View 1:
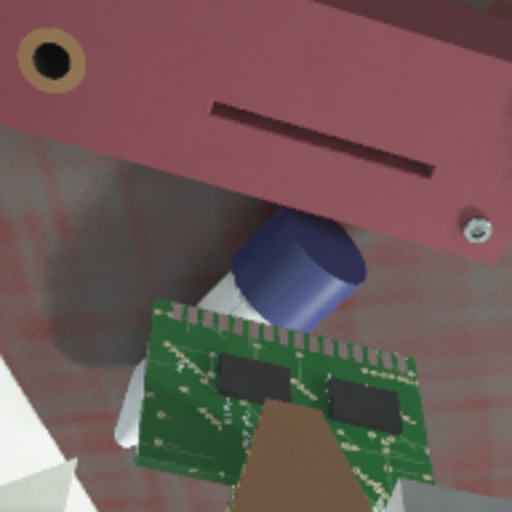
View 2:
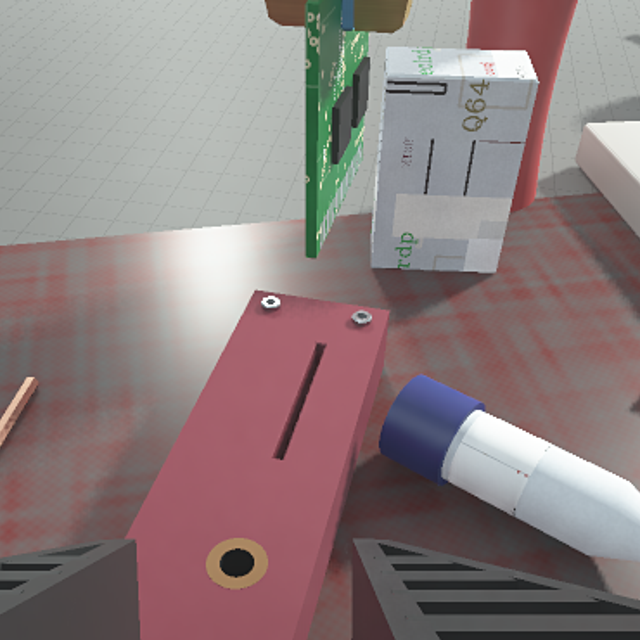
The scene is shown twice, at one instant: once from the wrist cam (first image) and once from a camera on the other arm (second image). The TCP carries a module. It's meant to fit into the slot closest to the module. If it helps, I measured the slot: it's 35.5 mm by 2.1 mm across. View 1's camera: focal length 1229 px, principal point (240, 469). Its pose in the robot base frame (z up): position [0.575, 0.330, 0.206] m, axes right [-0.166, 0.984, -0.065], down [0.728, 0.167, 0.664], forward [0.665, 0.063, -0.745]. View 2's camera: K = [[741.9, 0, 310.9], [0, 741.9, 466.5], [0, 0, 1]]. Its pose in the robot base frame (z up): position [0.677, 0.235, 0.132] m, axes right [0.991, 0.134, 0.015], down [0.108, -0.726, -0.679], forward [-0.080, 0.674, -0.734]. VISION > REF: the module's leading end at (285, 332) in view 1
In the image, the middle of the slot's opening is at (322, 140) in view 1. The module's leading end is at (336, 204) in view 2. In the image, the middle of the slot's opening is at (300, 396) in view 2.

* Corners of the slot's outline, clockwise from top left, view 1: (213, 101), (434, 166), (429, 178), (209, 114)
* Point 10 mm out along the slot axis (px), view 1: (321, 172)
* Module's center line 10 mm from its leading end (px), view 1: (286, 379)
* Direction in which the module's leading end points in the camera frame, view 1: [0.01, -0.66, 0.75]
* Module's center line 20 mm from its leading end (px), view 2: (341, 64)
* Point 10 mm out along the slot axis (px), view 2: (301, 357)
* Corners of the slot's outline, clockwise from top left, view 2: (316, 342), (325, 344), (282, 459), (271, 456)
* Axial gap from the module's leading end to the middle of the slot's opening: 43.4 mm
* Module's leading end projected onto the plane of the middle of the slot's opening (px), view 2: (327, 409)
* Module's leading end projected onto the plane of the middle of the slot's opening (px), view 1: (296, 170)
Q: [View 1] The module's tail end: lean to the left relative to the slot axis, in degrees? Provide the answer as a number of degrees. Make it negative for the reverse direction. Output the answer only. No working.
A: -3.0
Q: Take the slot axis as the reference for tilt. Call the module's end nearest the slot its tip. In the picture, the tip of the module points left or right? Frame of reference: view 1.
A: left
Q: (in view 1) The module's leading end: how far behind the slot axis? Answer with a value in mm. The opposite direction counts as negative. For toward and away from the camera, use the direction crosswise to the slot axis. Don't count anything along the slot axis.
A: 5.3
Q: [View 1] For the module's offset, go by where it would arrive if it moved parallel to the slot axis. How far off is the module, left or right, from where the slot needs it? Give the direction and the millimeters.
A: 3.9 mm left
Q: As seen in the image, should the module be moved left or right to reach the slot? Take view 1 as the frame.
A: Right
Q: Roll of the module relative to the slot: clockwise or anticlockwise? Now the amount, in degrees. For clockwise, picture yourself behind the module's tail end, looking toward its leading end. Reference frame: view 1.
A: Anticlockwise, 0.5°
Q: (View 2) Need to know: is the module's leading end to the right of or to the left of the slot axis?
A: Right
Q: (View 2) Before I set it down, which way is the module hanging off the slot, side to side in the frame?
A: Right
